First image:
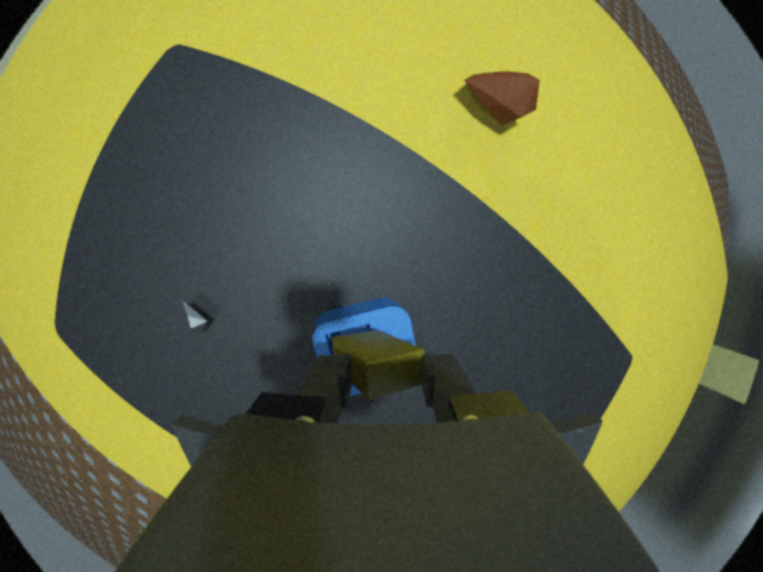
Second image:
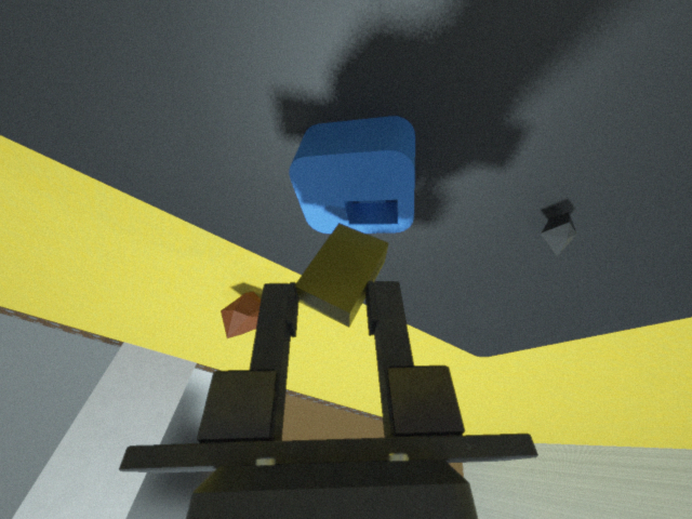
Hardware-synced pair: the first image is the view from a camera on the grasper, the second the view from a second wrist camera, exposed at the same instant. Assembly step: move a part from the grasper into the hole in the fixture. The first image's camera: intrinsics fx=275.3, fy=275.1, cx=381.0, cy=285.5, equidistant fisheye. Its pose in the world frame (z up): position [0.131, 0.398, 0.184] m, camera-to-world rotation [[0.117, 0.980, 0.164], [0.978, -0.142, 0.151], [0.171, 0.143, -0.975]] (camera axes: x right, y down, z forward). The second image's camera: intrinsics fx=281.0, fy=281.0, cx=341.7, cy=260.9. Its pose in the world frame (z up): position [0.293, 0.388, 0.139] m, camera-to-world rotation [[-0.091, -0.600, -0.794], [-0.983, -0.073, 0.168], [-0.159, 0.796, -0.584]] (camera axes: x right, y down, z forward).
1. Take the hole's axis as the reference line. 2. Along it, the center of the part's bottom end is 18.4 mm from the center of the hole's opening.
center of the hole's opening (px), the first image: (350, 342)
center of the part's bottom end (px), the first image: (357, 348)
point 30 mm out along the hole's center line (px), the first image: (354, 362)
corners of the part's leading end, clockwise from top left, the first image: (332, 337), (379, 329), (380, 358), (334, 367)
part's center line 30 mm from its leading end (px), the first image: (385, 366)
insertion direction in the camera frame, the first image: [-0.17, -0.14, 0.97]
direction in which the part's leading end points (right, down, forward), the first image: [-0.48, -0.07, 0.87]
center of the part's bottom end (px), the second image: (362, 242)
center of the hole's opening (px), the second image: (371, 213)
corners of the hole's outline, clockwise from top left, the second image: (343, 202), (397, 200), (398, 224), (349, 225)
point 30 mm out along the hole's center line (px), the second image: (365, 258)
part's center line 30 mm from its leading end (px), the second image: (333, 289)
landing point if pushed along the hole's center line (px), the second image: (366, 217)
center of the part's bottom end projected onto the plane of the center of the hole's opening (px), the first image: (354, 337)
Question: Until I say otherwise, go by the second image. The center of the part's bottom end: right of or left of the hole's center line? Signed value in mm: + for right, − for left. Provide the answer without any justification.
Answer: -2.5
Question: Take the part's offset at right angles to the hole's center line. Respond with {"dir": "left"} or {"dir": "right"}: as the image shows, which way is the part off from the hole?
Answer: {"dir": "left"}
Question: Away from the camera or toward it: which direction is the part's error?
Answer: Away from the camera.
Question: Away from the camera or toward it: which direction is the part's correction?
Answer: Toward the camera.
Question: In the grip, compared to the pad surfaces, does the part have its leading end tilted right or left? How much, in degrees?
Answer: right, 29.6°
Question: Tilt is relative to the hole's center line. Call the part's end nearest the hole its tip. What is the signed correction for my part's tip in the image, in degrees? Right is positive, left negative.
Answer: -18.8°
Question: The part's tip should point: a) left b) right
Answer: a
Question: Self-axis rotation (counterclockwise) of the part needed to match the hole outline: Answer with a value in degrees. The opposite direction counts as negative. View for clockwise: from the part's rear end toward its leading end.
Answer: 11.3
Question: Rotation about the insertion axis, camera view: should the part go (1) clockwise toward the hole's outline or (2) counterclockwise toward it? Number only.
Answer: 2
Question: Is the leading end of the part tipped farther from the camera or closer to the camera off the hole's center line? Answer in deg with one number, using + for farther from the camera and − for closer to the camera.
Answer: -3.4
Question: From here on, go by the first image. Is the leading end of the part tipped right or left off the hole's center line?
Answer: left
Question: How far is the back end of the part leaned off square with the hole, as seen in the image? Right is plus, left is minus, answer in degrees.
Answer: 19.1°
